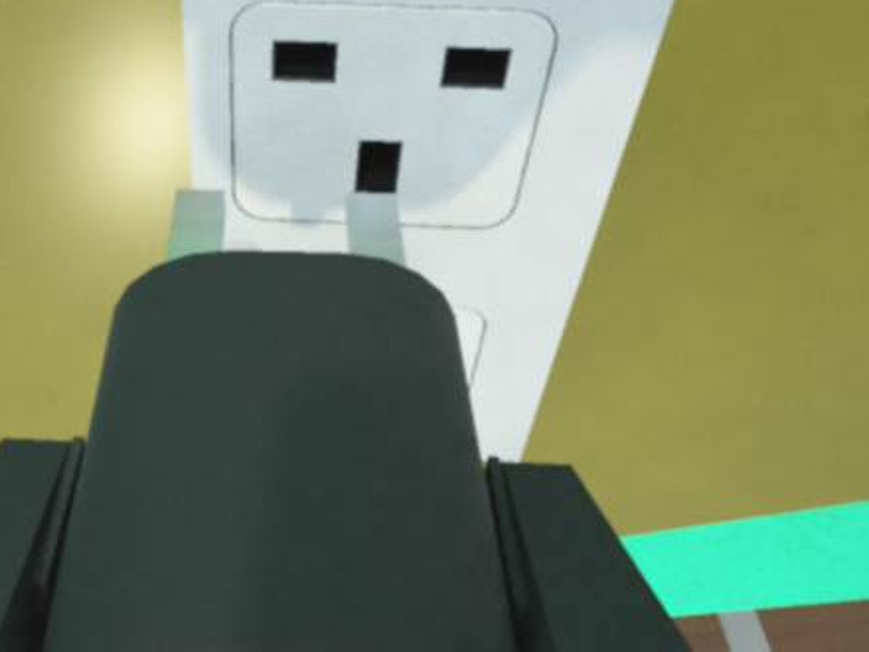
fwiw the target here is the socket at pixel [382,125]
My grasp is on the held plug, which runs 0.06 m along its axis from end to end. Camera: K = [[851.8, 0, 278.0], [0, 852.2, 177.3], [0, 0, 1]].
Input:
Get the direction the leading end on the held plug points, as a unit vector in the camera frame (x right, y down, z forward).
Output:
[0.02, -0.66, 0.75]

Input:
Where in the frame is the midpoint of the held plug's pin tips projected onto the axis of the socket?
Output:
[386, 170]

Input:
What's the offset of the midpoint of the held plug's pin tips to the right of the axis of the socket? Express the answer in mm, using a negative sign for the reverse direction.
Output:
-13.6

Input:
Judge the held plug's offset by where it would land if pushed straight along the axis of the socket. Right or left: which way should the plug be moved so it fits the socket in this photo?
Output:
right

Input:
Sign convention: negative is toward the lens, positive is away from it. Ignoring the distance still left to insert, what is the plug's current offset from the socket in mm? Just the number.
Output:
13.7

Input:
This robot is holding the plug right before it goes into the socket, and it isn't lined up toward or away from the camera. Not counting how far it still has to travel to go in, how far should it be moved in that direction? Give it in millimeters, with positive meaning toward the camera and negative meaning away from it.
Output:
+13.7 mm

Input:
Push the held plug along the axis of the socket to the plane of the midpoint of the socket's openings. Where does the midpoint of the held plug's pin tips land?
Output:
[286, 204]

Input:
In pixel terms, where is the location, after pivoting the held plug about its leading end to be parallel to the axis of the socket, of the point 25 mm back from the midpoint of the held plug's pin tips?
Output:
[276, 400]

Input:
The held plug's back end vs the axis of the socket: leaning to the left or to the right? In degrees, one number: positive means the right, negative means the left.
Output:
1.3

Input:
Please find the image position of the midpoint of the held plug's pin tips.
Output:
[284, 250]

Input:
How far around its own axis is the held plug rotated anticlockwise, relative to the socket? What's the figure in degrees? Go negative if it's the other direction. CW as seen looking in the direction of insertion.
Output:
0.0

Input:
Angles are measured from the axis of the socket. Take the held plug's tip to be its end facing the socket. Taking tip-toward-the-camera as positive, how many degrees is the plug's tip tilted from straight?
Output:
3.0 degrees

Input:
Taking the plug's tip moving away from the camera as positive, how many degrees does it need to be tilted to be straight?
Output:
3.0°
